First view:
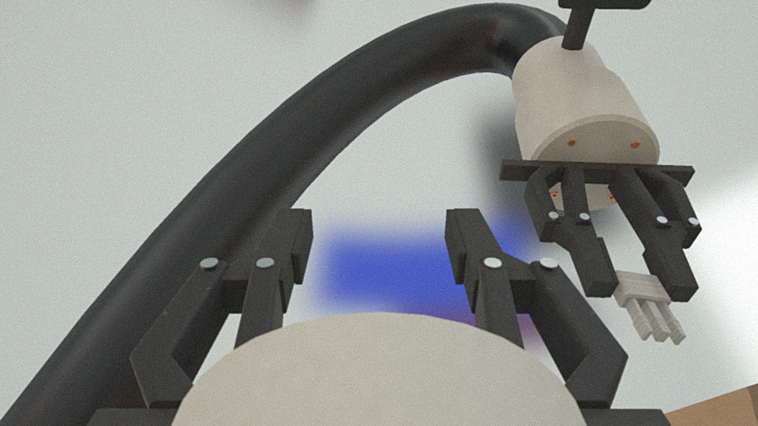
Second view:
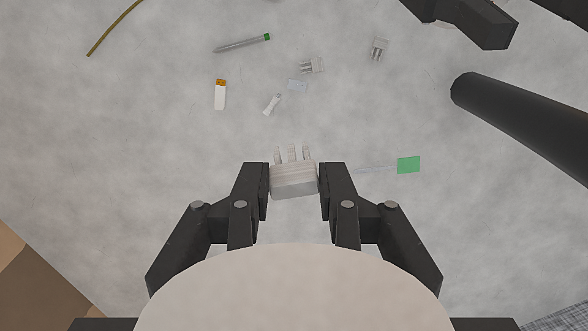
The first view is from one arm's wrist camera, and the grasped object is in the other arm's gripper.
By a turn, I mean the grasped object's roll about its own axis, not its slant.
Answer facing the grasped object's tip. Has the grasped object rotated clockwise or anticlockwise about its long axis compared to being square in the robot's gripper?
clockwise
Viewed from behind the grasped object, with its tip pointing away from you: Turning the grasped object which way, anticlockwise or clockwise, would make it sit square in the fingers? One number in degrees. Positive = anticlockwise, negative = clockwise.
-9.6
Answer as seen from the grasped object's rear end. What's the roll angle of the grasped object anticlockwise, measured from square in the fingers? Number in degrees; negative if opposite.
9.6
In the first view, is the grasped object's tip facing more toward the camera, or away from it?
toward
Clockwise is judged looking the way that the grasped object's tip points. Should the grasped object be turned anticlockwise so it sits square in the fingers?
no
